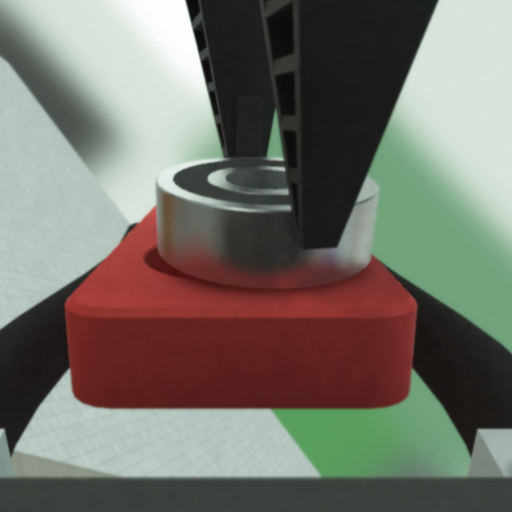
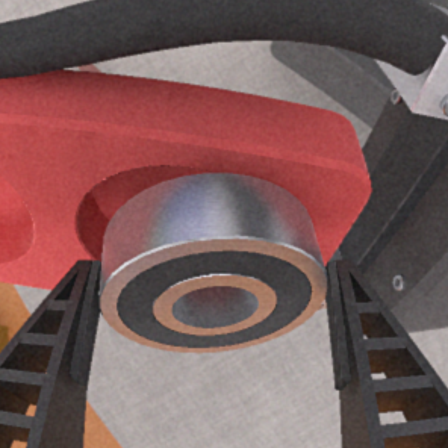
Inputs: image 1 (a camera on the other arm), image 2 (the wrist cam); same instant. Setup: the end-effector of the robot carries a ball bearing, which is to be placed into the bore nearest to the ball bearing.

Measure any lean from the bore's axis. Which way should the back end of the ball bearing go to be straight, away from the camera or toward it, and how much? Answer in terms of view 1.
Away from the camera, 7 degrees.
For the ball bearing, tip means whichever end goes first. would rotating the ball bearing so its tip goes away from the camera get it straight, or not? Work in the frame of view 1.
no
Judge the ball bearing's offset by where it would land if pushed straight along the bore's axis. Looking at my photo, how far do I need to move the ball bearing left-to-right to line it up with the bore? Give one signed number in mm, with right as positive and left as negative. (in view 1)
-3.7 mm
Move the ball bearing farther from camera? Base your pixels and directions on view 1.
Yes
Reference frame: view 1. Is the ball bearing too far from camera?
No
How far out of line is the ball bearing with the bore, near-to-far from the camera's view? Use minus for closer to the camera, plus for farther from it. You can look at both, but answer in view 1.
-6.6 mm
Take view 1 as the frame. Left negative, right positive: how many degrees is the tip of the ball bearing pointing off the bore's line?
-2°
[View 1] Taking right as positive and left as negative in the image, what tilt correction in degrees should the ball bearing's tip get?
2°
